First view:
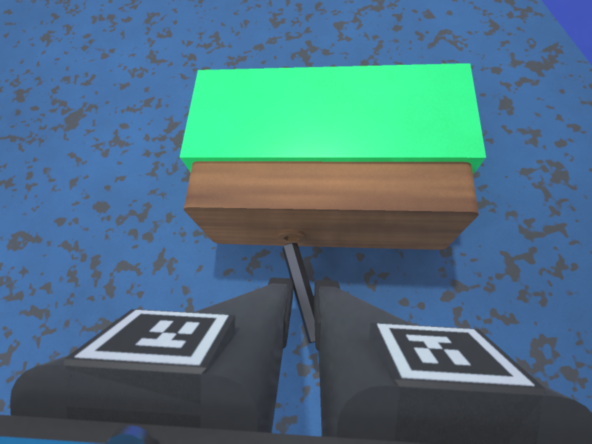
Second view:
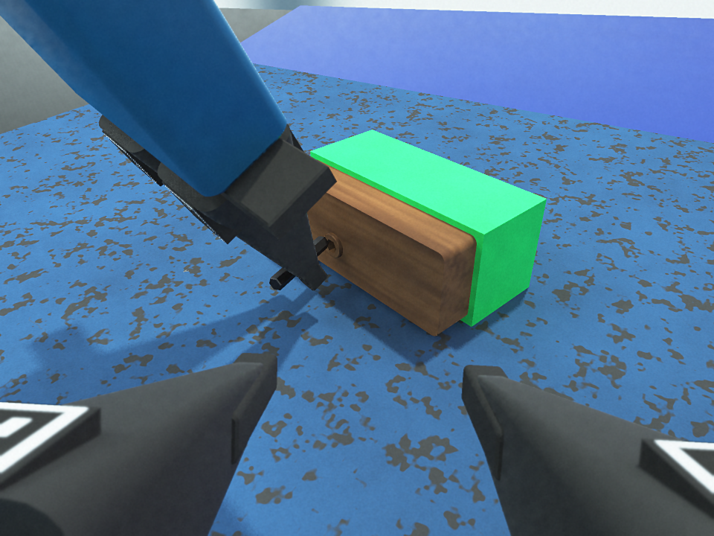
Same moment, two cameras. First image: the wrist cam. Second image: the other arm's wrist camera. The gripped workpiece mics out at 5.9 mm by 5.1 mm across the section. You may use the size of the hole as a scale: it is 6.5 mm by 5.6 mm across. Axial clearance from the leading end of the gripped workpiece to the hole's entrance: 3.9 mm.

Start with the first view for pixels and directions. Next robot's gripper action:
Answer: Tilt the gripped workpiece's back end 19 degrees to the left and 2 degrees away from the viewer, pivoting on its tip. Turn it 11 degrees clockwise, as seen from its back end. Move the gripped workpiece 4.0 mm away from the viewer. Then push it straight in.
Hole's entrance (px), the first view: (291, 238)
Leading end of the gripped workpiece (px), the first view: (289, 245)
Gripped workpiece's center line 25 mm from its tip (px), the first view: (309, 315)
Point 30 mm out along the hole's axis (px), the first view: (285, 323)
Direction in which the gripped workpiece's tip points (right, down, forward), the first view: [-0.27, -0.88, 0.39]
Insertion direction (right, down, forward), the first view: [0.06, -0.93, 0.38]
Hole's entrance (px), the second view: (331, 246)
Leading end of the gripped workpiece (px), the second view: (323, 241)
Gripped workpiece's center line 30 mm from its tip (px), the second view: (280, 279)
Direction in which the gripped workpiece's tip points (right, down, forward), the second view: [0.49, -0.50, 0.71]
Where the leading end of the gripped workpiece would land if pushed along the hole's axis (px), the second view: (330, 238)
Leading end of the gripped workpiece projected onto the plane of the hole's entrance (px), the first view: (290, 234)
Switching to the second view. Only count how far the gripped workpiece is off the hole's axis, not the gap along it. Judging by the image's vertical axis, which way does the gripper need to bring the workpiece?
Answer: Down
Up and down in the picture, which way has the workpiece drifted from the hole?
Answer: Up
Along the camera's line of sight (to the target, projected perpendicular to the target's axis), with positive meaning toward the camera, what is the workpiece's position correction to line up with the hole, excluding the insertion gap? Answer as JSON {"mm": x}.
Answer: {"mm": -2.5}
